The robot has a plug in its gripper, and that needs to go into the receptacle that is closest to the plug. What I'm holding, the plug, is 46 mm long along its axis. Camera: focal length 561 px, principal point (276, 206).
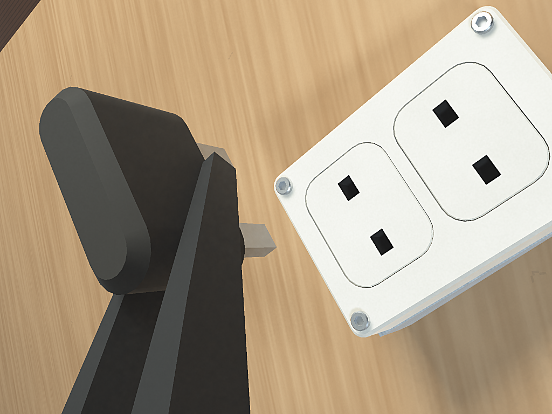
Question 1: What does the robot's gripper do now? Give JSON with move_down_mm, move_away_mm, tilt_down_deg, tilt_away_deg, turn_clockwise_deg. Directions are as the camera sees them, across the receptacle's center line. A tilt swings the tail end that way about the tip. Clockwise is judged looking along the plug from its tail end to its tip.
{"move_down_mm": 0.4, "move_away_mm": -0.1, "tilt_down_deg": 0, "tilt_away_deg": 0, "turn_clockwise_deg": 0}
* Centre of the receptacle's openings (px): (364, 214)
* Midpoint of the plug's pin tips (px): (245, 201)
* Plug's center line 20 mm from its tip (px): (187, 195)
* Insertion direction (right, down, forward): [0.55, 0.05, 0.83]
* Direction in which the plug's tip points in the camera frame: [0.55, 0.05, 0.83]
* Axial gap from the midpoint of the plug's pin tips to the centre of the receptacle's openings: 67.8 mm
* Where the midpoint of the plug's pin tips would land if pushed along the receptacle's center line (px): (364, 213)
